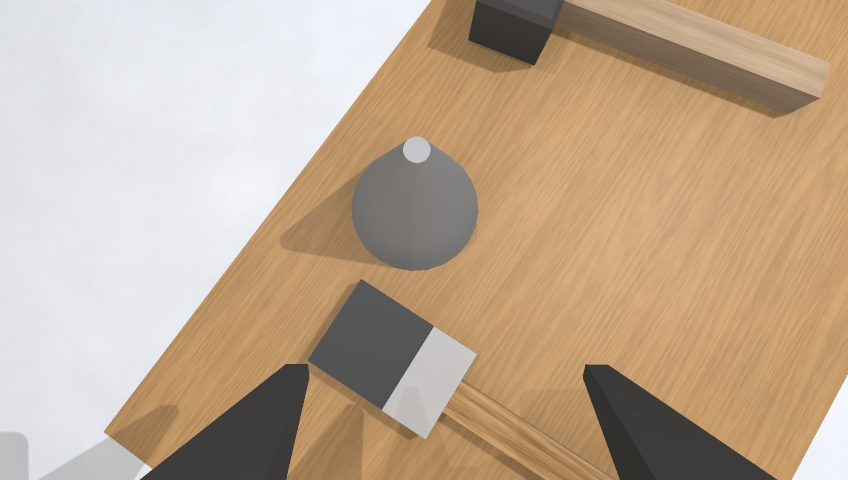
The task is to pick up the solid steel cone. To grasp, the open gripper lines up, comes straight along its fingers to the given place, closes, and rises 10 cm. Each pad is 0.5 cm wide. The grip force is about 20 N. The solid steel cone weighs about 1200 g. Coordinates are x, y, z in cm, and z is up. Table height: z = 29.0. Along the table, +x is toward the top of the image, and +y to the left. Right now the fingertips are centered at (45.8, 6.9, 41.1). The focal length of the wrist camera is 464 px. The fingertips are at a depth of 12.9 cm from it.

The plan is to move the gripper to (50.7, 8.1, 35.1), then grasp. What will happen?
The fingers miss it, and close on air.

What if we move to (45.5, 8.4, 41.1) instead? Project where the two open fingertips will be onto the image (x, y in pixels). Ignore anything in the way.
(253, 378) and (530, 378)

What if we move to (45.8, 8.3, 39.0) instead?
(280, 360) and (518, 361)

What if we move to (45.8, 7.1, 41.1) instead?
(301, 369) and (577, 370)
